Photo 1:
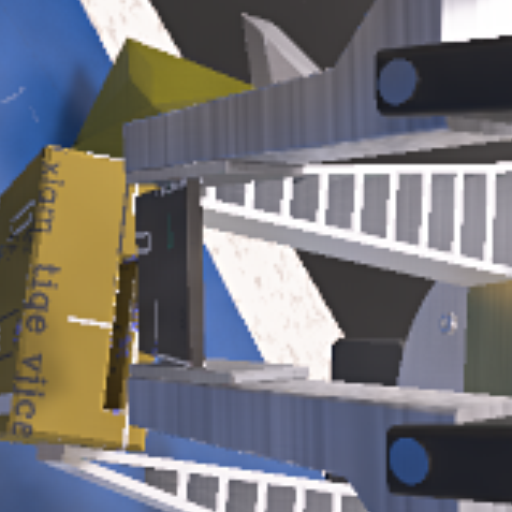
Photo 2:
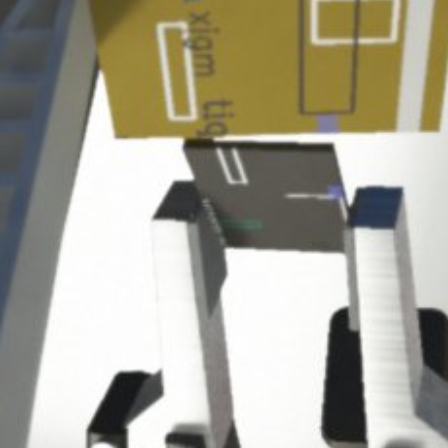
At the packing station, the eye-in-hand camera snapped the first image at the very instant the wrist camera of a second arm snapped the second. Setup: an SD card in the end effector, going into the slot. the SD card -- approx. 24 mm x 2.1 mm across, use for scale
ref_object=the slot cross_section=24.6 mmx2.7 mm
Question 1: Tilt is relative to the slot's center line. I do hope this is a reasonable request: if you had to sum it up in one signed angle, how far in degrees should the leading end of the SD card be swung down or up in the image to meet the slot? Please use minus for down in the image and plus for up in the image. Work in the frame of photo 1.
-5°
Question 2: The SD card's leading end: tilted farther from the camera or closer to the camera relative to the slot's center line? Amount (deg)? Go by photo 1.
farther, 9 deg
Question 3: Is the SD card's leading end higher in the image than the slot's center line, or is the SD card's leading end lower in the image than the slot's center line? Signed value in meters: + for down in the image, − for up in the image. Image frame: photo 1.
-0.0074
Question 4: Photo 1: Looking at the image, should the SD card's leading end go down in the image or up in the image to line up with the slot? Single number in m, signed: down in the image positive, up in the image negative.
0.0074
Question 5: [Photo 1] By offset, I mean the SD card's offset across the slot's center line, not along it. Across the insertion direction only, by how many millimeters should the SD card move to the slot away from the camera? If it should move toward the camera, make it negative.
-4.1 mm
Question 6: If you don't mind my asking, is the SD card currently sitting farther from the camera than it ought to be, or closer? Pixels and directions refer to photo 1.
farther
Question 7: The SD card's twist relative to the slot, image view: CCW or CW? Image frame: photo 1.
CCW
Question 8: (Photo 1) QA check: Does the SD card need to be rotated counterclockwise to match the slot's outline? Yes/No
No
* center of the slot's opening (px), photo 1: (121, 332)
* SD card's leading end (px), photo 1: (143, 273)
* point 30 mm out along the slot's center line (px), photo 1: (186, 312)
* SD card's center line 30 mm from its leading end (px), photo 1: (191, 272)
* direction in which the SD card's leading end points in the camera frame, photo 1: [-0.12, 0.05, 0.99]
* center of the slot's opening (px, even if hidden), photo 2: (312, 107)
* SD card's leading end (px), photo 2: (256, 144)
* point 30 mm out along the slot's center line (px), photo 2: (311, 226)
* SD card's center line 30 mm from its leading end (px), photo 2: (288, 241)
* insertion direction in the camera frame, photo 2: [-0.01, -0.71, -0.71]
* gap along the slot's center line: 0.0083 m
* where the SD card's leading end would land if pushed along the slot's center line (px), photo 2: (254, 108)
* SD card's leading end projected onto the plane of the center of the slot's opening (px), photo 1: (126, 280)
